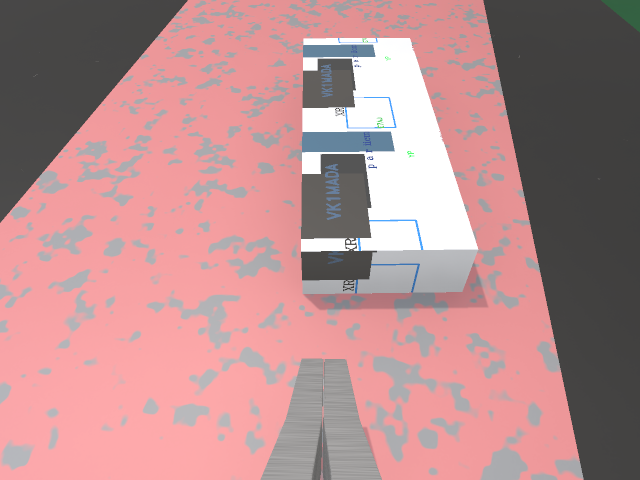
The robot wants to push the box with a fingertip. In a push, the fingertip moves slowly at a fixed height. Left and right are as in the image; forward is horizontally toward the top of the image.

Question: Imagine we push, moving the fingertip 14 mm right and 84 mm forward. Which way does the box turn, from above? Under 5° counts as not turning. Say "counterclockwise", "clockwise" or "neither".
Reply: neither
